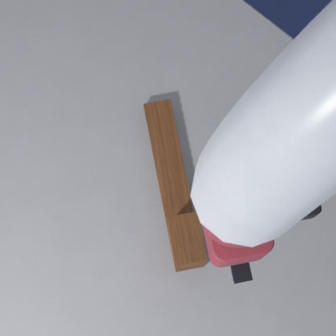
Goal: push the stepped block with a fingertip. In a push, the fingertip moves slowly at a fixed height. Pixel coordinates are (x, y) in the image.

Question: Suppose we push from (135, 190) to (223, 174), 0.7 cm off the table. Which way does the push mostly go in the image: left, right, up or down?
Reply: right

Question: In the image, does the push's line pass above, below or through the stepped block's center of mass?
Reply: Above it

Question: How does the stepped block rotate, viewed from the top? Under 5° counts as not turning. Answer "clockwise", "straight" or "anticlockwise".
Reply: clockwise
